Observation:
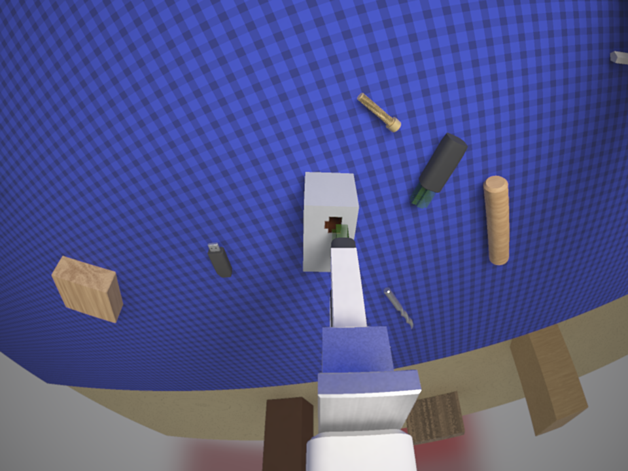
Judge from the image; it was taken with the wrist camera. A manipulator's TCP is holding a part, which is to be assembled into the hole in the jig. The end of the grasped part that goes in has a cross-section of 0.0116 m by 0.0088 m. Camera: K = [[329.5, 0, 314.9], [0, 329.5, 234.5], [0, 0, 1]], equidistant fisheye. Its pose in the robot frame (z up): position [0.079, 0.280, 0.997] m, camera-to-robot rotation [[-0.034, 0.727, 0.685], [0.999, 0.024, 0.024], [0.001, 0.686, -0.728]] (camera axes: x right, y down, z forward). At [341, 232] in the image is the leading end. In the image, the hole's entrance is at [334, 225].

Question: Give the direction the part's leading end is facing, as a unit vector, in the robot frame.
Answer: [0.15, 0.02, -0.99]
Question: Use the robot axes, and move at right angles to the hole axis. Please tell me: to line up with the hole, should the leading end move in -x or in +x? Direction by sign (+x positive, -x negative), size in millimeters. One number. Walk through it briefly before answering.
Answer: Move right ≈ -3.4 mm, along [-0.14, 0.99, 0.00]
Move away from the camera ≈ -3.8 mm, along [0.99, 0.14, 0.00]
x: -3.4 × -0.14 + -3.8 × 0.99 = -3.3 mm
So: -3.3
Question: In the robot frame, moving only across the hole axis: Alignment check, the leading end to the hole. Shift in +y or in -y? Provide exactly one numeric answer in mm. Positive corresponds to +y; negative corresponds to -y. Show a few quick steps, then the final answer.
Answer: Move right ≈ -3.4 mm, along [-0.14, 0.99, 0.00]
Move away from the camera ≈ -3.8 mm, along [0.99, 0.14, 0.00]
y: -3.4 × 0.99 + -3.8 × 0.14 = -3.9 mm
So: -3.9
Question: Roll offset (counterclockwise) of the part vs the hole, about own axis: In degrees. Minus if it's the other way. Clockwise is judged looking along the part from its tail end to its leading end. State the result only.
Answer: +3
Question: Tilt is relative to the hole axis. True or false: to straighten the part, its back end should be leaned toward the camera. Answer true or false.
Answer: false
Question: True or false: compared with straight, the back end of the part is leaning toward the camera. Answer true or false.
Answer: true
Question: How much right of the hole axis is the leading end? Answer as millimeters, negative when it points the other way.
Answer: +3.4
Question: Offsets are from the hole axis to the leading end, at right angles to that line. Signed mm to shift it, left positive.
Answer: 3.4 mm
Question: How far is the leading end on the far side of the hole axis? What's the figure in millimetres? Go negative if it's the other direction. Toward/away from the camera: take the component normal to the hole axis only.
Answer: +3.8
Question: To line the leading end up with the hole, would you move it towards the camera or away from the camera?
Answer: Towards
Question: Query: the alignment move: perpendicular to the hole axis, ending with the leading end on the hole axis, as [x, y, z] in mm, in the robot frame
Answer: [-3.3, -3.9, 0.0]
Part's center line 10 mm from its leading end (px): [342, 242]
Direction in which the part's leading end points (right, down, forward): [0.01, -0.57, 0.82]
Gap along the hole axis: 2.6 mm
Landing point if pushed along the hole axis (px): [341, 229]
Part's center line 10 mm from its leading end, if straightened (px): [342, 244]
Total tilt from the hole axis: 8°
